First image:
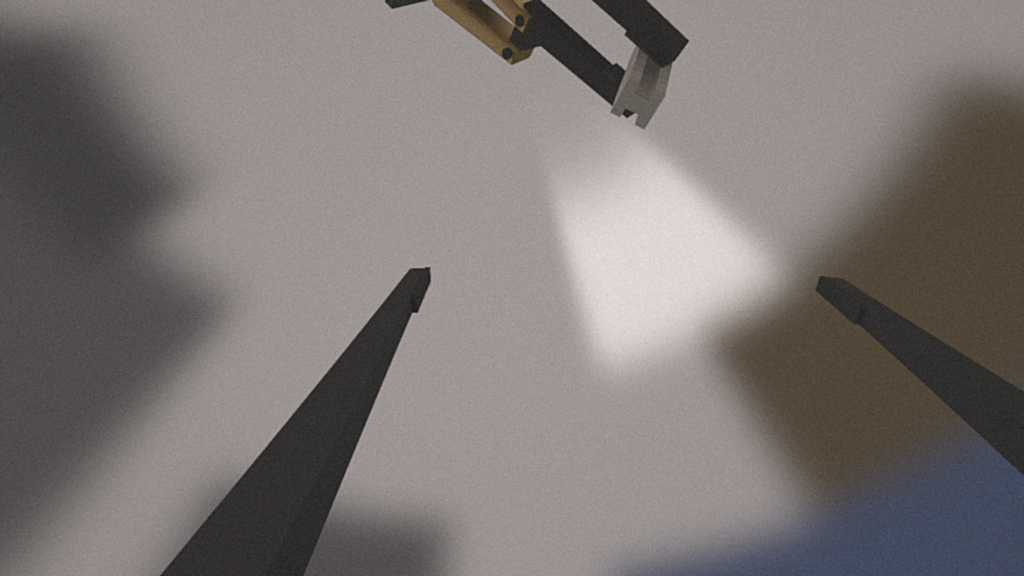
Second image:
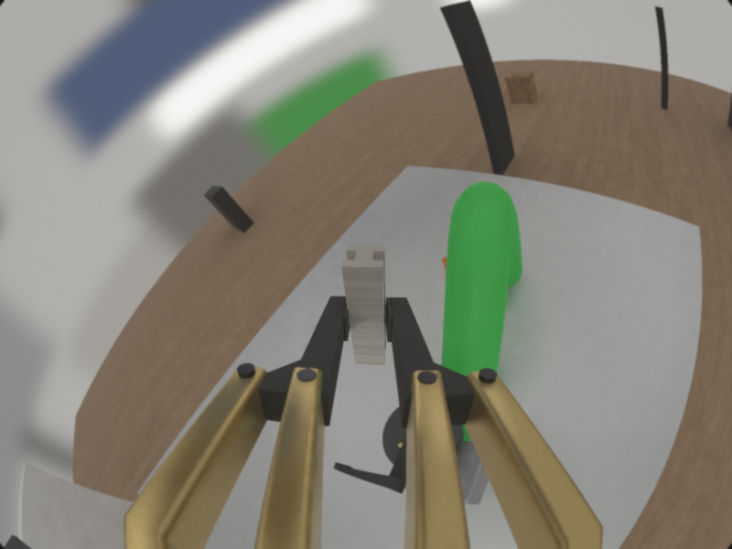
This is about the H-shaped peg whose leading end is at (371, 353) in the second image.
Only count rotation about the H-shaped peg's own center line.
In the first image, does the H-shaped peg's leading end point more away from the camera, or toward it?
Toward

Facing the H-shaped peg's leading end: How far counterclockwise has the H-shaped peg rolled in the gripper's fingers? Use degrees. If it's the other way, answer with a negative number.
5

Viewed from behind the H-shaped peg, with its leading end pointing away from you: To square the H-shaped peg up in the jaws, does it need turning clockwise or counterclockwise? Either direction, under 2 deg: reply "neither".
Counterclockwise

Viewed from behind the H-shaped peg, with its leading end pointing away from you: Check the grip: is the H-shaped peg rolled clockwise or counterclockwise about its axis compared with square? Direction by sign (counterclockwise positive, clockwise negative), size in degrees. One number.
-5
